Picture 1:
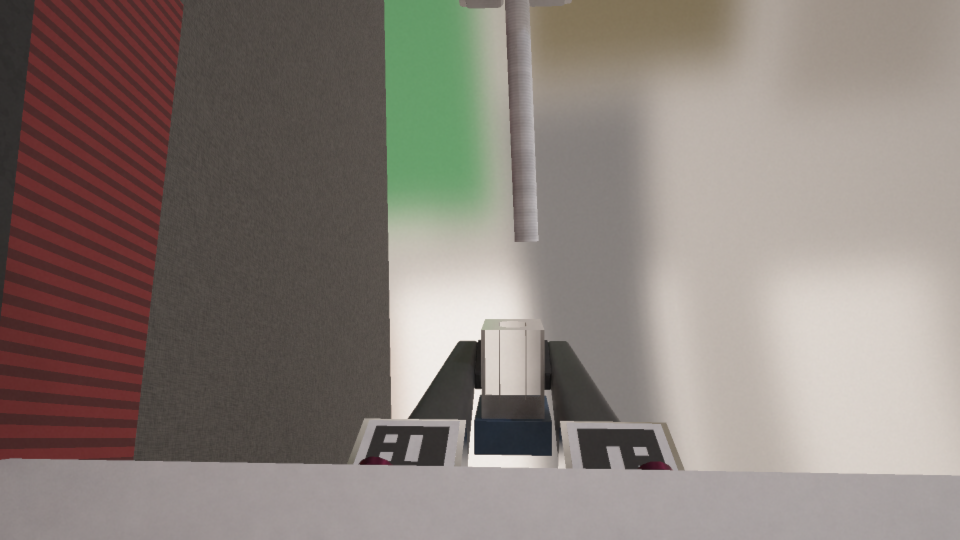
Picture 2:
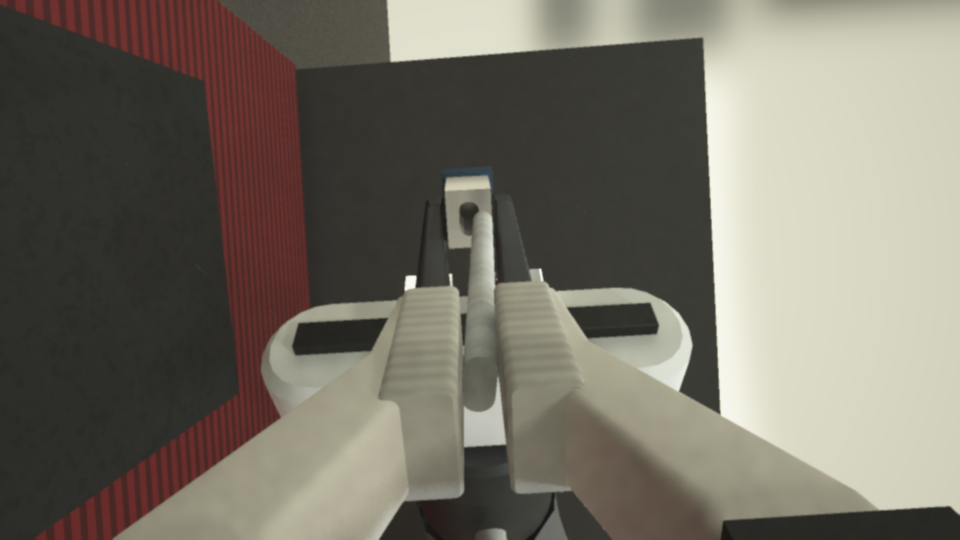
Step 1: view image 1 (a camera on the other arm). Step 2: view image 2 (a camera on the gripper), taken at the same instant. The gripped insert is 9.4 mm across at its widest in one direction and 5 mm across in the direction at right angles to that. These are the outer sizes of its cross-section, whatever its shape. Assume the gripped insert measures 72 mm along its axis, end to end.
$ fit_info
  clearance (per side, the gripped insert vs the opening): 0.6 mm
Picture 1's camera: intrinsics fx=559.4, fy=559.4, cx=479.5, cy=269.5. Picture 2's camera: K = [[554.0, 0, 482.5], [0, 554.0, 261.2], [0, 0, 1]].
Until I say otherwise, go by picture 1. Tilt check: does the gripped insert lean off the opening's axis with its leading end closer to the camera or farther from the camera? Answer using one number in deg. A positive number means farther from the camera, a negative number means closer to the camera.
1

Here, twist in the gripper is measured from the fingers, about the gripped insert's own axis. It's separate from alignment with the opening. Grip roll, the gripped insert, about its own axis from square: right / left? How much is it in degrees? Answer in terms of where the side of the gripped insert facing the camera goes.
Left, 7 degrees

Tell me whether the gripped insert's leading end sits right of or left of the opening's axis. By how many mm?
Right, 3 mm

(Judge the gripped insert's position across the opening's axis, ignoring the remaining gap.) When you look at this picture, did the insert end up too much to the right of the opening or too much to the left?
right

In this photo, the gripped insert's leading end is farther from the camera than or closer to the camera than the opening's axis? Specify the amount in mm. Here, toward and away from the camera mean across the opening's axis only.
Farther, 3 mm

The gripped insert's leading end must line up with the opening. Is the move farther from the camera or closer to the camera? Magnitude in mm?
Closer, 3 mm

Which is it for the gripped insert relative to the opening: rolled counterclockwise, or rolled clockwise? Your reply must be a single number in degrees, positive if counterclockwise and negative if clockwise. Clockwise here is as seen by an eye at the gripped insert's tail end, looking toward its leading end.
-7

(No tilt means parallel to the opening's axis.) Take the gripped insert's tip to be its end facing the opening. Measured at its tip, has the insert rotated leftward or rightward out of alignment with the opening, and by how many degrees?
Rightward, 2°

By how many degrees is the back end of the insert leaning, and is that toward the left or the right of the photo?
2°, toward the left.
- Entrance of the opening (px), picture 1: (512,324)
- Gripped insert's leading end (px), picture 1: (526,241)
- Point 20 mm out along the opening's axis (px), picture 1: (512,235)
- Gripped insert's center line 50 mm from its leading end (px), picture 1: (517,17)
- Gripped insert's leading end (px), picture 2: (482,228)
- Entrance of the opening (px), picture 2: (469,219)
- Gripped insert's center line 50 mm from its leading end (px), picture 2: (480,315)
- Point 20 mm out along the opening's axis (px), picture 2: (470,240)
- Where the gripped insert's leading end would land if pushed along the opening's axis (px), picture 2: (479,210)
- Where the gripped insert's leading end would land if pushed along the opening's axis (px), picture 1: (526,322)
